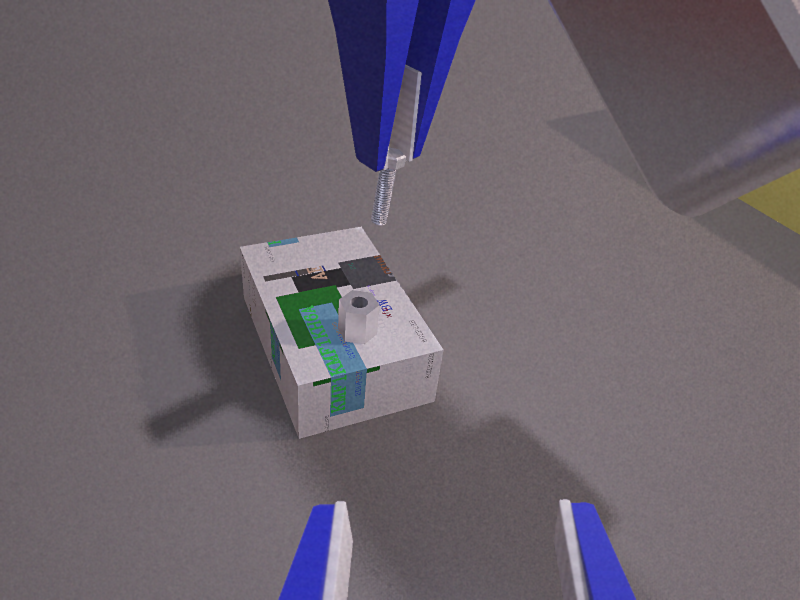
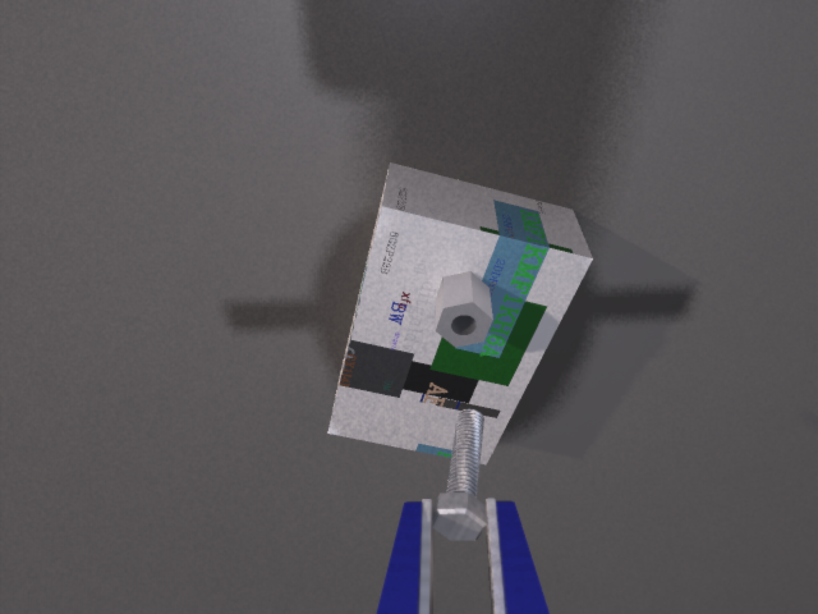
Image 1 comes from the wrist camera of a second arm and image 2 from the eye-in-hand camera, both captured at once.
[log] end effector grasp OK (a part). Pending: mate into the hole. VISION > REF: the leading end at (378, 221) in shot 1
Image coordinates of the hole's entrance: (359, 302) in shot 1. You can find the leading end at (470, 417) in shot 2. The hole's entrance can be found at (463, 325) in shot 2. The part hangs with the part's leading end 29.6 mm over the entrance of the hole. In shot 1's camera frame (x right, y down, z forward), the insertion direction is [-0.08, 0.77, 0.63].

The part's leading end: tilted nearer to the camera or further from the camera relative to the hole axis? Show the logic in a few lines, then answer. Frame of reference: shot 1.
Leading end at (378, 221)
10 mm back along its center line: (385, 184)
If it were straight, that would be at (381, 185)
The difference has a component of 1.8 px further from the camera
At about 2.13 px/mm, that's 1.8 / 2.13 = 0.8 mm
Its rear end leans asin(0.8 / 10) = 5° that way, so its leading end points nearer to the camera
Answer: nearer
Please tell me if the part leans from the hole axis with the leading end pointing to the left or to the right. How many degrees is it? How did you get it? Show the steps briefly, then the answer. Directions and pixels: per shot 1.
Leading end at (378, 221)
10 mm back along its center line: (385, 184)
If it were straight, that would be at (381, 185)
The difference has a component of 4.1 px to the right
At about 4.24 px/mm, that's 4.1 / 4.24 = 1.0 mm
Its rear end leans asin(1.0 / 10) = 6° that way, so its leading end points to the left
Answer: 6° left
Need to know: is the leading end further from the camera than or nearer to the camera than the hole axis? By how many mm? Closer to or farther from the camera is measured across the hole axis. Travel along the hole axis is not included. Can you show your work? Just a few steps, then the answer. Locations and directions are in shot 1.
Shot 1: leading end at (378, 221), hole at (359, 302)
Shot 2: leading end at (470, 417), hole at (463, 325)
Let g be the gap along the axis, d the offset away from shot 1's camera, and s the offset to the right in shot 1
s ≈ 3.6 mm
In shot 1 it looks 20.0 mm out along the axis: 0.77 g + 0.64 d - 0.01 s = 20.0
In shot 2 it looks 0.3 mm across the axis (right is positive): -0.69 d - 0.73 s = 0.3
Solving: g = 29.5 mm, d = -4.2 mm
Answer: 4.2 mm nearer
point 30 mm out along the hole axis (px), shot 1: (364, 209)
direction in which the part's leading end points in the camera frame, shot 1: [-0.17, 0.81, 0.56]
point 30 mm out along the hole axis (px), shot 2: (470, 445)
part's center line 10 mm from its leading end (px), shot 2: (464, 472)
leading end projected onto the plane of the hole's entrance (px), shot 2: (464, 301)
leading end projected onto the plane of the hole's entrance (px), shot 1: (371, 313)
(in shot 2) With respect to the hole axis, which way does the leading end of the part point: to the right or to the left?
right
